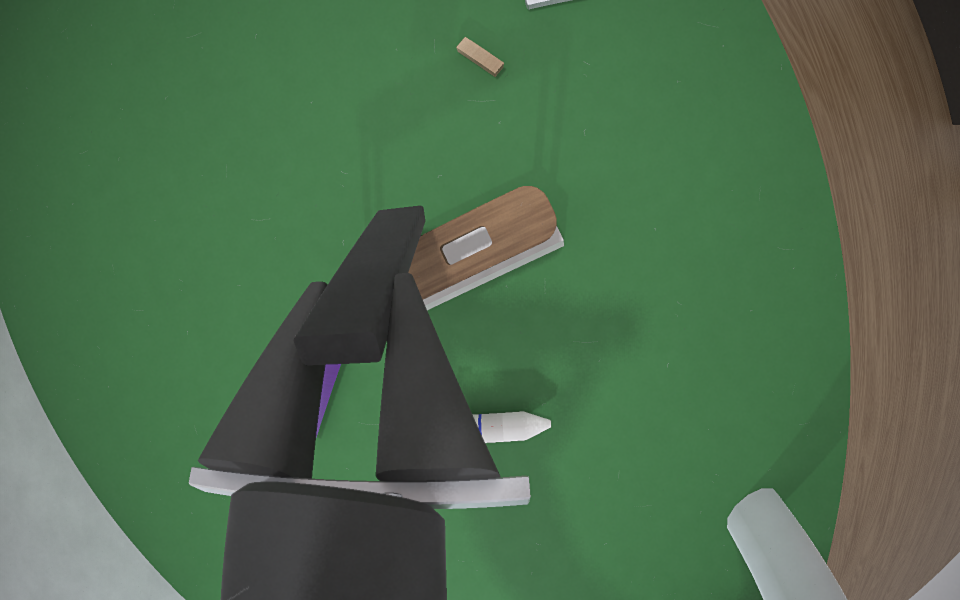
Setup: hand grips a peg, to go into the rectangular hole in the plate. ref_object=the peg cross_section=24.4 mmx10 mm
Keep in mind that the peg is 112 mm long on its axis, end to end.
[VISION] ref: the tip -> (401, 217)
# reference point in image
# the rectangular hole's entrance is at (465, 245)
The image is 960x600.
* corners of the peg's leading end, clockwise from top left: (376, 210), (423, 205), (425, 223), (379, 228)
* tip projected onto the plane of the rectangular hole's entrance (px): (403, 217)
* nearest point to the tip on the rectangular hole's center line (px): (464, 245)
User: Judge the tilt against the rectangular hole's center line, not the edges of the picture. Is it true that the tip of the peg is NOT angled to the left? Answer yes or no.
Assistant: no
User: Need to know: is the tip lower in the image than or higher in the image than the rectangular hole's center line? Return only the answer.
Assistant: higher
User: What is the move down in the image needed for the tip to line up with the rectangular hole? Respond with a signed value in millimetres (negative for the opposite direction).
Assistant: 15
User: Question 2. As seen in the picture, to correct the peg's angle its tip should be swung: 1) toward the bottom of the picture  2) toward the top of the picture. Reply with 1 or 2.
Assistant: 1
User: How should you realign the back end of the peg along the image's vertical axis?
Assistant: Tilt it up
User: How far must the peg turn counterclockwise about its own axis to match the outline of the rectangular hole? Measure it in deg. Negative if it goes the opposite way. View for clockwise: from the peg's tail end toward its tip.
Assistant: 22
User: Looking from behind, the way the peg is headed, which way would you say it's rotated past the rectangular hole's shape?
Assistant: Clockwise.
